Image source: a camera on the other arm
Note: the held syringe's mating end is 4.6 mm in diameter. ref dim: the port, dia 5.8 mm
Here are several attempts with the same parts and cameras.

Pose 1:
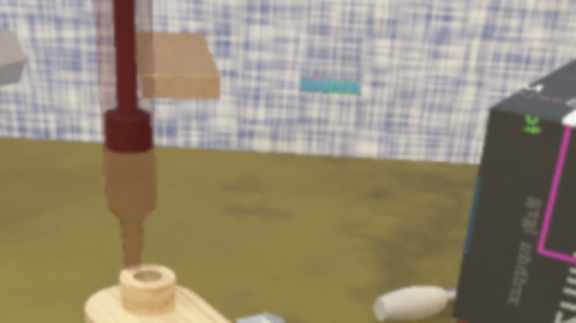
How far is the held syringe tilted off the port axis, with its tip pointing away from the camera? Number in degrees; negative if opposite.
0
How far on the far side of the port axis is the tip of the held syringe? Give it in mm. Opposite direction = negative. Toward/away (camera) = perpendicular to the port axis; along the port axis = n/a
4.3
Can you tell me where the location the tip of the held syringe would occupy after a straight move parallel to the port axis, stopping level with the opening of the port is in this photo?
(133, 267)
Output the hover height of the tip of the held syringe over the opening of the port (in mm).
0.1

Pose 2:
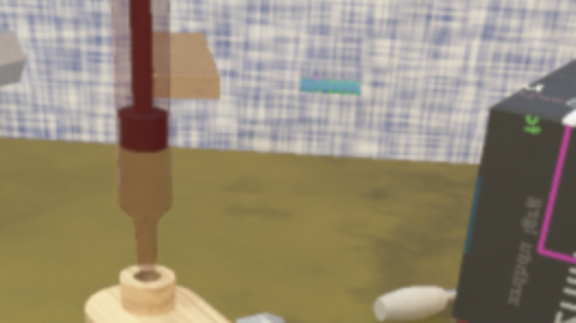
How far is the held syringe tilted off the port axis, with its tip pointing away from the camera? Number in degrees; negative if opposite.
0
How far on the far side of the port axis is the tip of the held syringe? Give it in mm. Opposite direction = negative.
0.0
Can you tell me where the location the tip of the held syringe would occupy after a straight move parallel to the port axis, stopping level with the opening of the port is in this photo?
(147, 276)
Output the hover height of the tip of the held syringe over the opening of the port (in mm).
1.8

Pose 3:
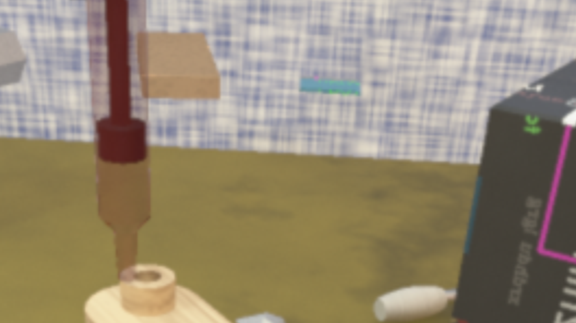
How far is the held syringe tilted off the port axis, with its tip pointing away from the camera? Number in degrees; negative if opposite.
0
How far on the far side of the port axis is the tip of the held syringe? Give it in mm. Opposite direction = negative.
-1.3
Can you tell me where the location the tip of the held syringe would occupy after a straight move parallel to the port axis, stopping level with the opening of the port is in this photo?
(127, 279)
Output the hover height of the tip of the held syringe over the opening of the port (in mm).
0.1

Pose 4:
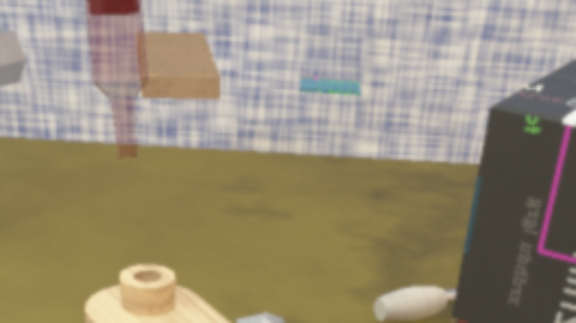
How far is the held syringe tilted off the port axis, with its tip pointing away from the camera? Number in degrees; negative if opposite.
-16
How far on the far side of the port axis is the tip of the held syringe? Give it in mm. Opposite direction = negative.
1.2
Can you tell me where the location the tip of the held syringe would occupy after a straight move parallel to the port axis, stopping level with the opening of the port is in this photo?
(132, 273)
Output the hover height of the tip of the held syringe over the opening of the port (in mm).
23.7

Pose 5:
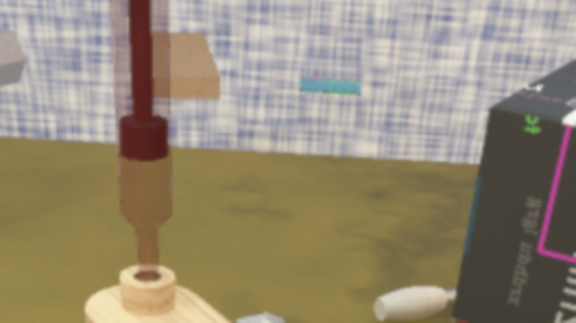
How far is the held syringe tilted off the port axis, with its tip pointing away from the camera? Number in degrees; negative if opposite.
0
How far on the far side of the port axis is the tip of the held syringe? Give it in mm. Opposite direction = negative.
-0.3
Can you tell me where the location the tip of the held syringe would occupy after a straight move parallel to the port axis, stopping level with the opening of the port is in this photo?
(148, 276)
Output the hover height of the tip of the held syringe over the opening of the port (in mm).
0.3

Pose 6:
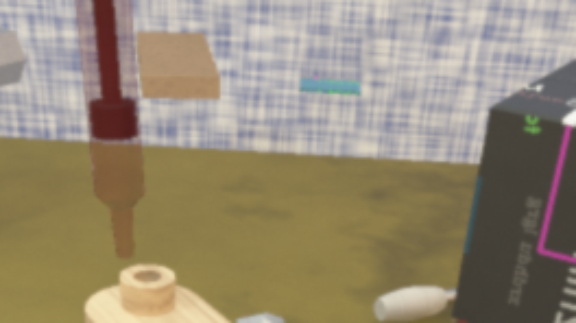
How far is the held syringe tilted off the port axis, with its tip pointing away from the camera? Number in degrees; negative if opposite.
-2
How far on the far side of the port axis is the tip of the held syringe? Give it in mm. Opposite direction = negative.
8.4
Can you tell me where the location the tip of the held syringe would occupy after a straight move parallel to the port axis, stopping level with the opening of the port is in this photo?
(125, 259)
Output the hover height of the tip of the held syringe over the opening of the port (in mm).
0.9
